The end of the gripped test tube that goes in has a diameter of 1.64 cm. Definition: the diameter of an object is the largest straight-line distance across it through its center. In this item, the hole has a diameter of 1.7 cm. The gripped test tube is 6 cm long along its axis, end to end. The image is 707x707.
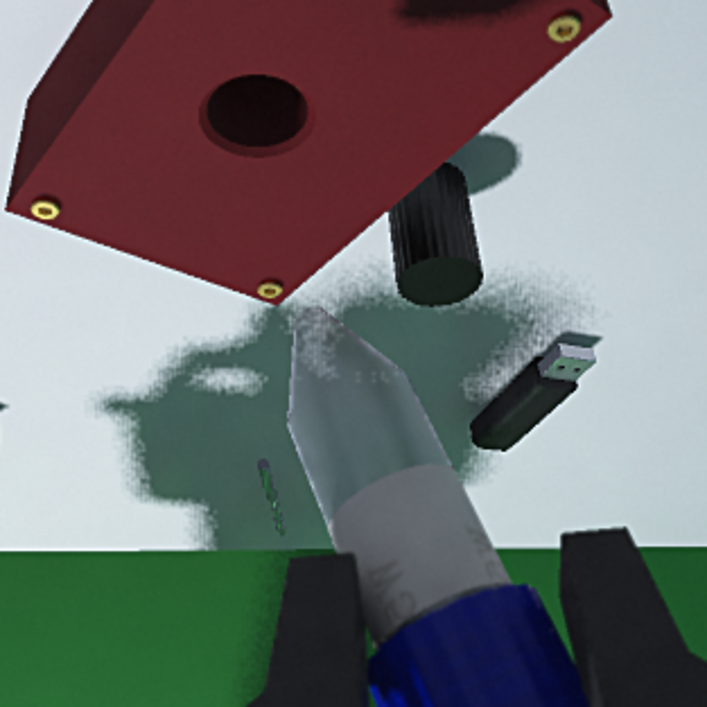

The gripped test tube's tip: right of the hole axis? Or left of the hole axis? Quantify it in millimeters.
7 mm right
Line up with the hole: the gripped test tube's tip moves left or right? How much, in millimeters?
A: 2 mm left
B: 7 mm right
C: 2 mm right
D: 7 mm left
D
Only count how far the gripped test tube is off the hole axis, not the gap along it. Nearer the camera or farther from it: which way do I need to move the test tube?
Farther from it.
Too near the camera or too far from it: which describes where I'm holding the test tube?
Too near the camera.
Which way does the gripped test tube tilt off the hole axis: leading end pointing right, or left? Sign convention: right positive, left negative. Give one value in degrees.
-18
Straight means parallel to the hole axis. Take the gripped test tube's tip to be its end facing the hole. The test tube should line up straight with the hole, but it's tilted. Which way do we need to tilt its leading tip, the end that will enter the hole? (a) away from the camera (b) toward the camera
b
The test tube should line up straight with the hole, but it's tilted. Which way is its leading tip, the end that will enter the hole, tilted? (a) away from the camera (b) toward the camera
a
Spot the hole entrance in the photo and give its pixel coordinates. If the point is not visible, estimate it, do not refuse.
(257, 117)
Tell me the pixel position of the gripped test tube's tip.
(309, 315)
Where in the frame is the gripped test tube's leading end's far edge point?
(309, 324)
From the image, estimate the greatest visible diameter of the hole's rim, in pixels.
102
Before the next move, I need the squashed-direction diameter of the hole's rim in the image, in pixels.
72
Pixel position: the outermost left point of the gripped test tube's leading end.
(295, 320)
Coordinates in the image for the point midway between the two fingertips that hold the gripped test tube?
(459, 576)
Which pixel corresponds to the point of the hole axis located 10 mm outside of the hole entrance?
(258, 162)
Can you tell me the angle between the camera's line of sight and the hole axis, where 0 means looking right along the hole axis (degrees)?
45
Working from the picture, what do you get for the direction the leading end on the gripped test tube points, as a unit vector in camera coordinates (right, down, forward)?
[-0.37, -0.71, 0.60]
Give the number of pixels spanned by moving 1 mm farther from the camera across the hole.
4.3
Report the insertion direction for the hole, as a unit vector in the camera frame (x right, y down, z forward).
[-0.07, -0.78, 0.62]
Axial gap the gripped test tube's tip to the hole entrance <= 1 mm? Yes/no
no
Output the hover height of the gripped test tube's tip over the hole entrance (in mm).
42
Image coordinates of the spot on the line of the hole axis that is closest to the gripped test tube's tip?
(259, 334)
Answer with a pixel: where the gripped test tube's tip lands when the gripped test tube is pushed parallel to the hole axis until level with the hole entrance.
(299, 98)
